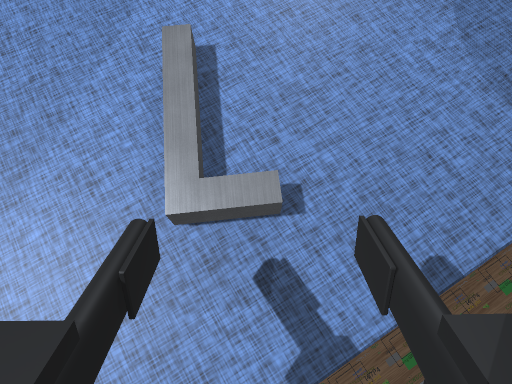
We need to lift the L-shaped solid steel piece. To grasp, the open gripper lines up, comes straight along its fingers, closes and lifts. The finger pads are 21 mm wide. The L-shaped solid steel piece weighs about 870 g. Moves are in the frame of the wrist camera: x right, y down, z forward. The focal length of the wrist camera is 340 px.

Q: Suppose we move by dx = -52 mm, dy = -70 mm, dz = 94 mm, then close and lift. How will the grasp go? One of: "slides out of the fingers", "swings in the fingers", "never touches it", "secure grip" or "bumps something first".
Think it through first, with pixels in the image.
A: Open fingertips: (123, 123) and (245, 121)
Their height above the table: 15 mm
Way in: clear.
The fingers overlap it by 24 mm from their tips.
Width at the pads: 24 mm
Once gripped, the pads press on it head-on.
Weight: about 870 g
Center of mass: (196, 136)
The pads can hold that.
Answer: secure grip

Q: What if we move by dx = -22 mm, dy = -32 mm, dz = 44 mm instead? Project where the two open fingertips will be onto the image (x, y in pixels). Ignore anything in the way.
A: (141, 171) and (295, 169)

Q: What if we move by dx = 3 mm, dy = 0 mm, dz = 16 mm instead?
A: (172, 234) and (351, 231)

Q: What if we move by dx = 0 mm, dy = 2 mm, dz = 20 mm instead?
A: (169, 237) and (344, 234)

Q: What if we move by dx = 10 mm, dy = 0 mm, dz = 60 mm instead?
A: (201, 225) and (343, 223)

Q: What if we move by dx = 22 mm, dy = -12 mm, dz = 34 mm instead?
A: (215, 207) and (377, 204)

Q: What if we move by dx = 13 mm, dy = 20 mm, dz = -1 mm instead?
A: (186, 284) and (386, 281)

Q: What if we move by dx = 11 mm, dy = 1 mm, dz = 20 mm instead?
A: (190, 236) and (366, 233)
